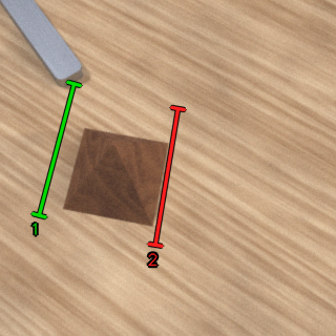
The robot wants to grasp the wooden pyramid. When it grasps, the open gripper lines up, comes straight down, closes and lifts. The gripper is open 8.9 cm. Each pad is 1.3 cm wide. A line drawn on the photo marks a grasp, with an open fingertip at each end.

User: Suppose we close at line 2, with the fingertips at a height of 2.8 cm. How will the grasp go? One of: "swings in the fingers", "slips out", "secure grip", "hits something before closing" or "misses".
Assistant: misses
